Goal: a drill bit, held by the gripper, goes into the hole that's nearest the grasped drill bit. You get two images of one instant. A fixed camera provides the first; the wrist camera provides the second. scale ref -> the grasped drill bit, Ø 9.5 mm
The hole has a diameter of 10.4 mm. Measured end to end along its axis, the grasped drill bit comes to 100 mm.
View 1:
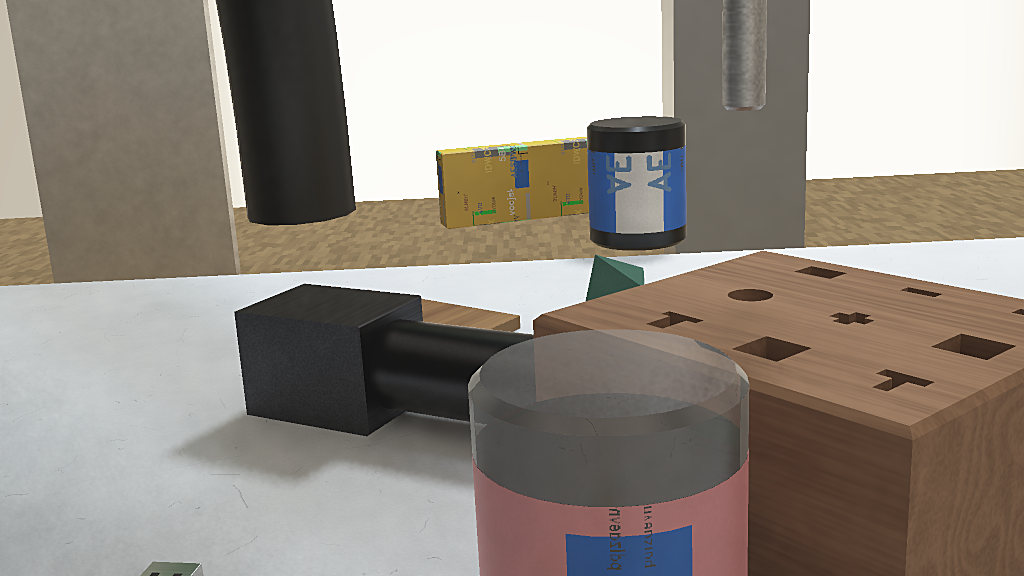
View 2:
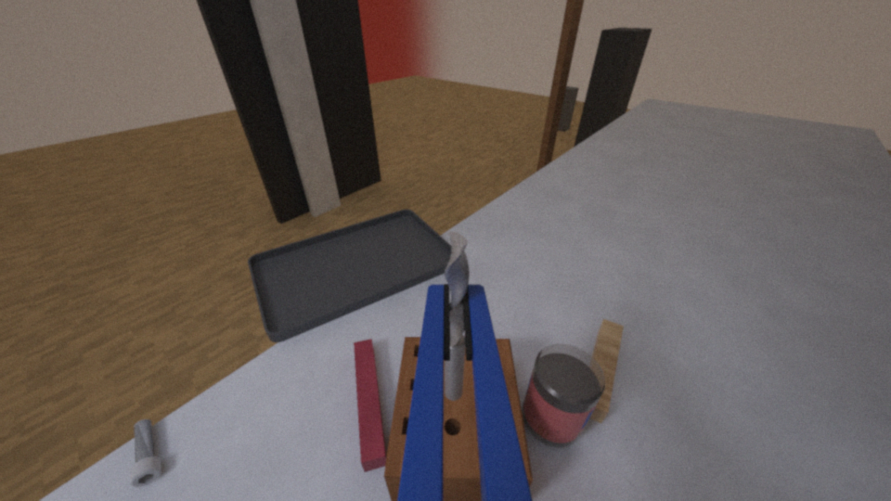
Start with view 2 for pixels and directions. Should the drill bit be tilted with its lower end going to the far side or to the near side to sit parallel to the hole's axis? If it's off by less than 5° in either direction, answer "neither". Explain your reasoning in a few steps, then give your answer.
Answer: If it were straight, the drill bit would be seen about 29° from end-on
It's seen about 29° from end-on
Its upper end leans 29 - 29 = 0°
Answer: neither
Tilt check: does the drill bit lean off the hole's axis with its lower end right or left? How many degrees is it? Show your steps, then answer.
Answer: Lower end at (453, 392)
50 mm back along its center line: (455, 331)
If it were straight, that would be at (455, 331)
The difference has a component of 0.0 px right
At about 2.29 px/mm, that's 0.0 / 2.29 = 0.0 mm
Its upper end leans asin(0.0 / 50) = 0° that way
Answer: 0°
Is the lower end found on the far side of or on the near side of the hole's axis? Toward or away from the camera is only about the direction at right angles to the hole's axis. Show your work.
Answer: View 2: lower end at (453, 392), hole at (452, 426)
View 1: lower end at (743, 108), hole at (750, 295)
Let g be the gap along the axis, d the offset away from view 2's camera, and s the offset to the right in view 2
s ≈ 0.0 mm
In view 2 it looks 15.8 mm out along the axis: 0.42 g + 0.91 d = 15.8
In view 1 it looks 42.0 mm out along the axis: 0.96 g - 0.18 d - 0.21 s = 42.0
Solving: g = 43.3 mm, d = -2.6 mm
Answer: Near side
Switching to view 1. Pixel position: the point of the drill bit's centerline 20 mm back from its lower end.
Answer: (744, 17)
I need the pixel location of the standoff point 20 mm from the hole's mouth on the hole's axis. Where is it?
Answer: (751, 211)
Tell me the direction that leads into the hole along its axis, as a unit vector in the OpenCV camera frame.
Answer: [0.05, 0.96, 0.26]
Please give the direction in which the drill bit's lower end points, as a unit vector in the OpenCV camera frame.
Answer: [0.05, 0.96, 0.26]
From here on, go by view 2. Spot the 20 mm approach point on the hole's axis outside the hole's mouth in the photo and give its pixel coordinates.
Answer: (453, 410)
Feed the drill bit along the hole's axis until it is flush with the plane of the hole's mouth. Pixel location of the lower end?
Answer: (452, 430)
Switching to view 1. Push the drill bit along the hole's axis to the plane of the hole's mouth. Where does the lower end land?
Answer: (742, 293)
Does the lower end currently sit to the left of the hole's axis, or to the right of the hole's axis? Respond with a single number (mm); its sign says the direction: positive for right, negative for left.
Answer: -1.9
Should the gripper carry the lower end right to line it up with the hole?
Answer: Yes
